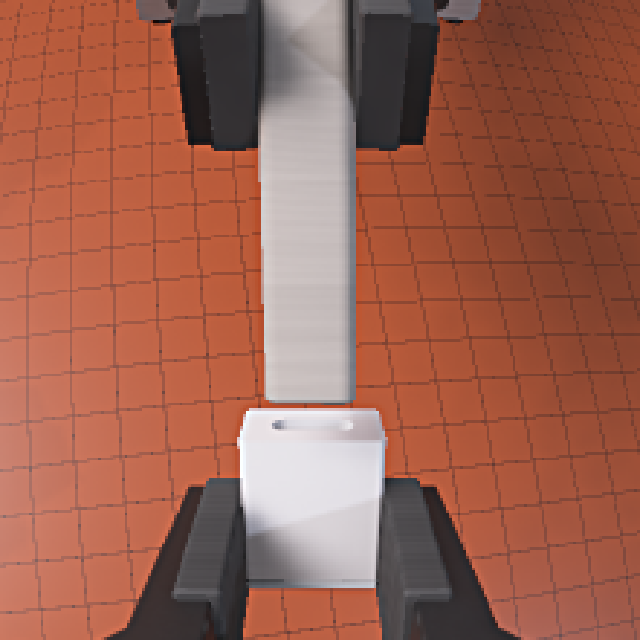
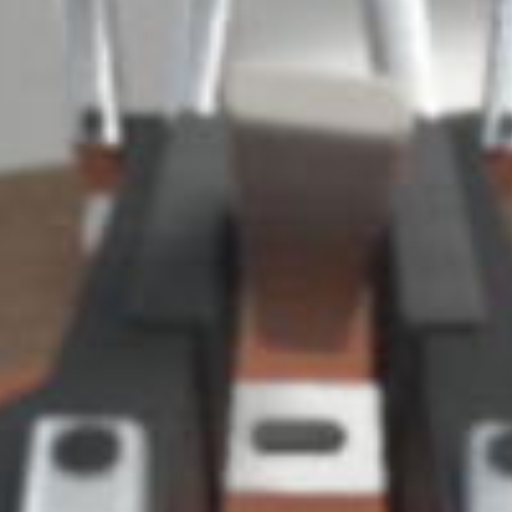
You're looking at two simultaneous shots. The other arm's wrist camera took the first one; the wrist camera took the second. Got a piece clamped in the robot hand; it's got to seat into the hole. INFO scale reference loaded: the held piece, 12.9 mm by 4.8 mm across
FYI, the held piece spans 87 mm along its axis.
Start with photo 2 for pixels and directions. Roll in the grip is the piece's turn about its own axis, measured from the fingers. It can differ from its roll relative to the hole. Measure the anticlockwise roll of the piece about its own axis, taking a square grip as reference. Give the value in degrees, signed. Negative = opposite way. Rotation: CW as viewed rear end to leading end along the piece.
-7
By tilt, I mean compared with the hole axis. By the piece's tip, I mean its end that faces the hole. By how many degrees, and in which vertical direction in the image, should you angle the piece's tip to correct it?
4° down
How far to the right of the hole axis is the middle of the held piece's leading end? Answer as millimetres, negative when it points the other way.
0.4
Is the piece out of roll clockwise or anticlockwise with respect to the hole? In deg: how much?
Clockwise, 7 degrees
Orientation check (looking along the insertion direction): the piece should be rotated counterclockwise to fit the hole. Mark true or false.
True
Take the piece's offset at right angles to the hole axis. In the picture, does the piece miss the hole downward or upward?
It misses upward in the picture.
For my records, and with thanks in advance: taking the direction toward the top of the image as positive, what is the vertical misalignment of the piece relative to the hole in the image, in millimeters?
+12.3 mm
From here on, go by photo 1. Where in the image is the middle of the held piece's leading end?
[310, 401]
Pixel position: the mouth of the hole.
[312, 424]
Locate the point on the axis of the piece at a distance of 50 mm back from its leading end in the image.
[305, 46]
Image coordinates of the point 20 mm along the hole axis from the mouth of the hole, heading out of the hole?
[312, 303]
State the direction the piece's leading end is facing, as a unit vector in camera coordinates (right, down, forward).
[0.01, 0.93, 0.37]
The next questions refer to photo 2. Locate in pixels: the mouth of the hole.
[298, 437]
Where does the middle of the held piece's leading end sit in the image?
[300, 336]
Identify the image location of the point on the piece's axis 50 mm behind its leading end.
[306, 243]
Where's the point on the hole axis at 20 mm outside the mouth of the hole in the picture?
[297, 410]
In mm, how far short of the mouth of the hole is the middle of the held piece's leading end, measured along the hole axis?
8.1 mm
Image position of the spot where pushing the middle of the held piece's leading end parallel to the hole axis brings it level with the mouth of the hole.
[301, 350]
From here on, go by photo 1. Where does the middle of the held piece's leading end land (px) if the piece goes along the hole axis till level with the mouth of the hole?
[310, 453]
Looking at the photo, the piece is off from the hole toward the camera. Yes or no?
Yes
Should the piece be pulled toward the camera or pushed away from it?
pushed
